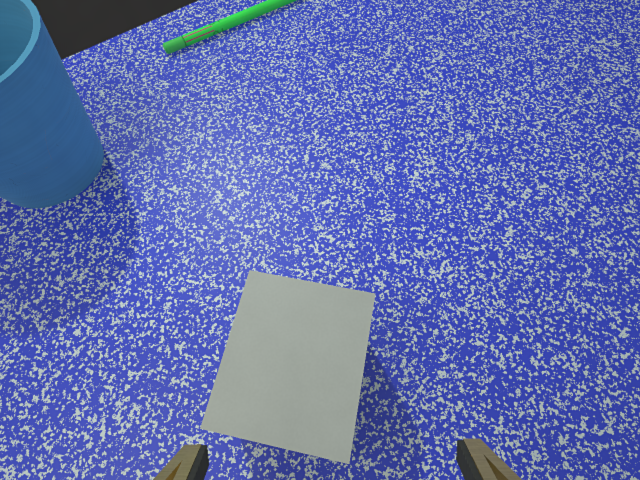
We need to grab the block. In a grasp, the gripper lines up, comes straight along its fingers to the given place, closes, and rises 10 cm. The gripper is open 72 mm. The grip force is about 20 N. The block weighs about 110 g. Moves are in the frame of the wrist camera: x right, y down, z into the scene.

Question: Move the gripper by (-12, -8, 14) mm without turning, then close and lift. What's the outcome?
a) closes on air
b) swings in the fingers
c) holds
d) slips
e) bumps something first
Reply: c

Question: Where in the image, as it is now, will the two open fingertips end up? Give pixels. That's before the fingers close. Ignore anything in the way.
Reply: (184, 407) and (403, 402)

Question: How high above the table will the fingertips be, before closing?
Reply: 43 mm
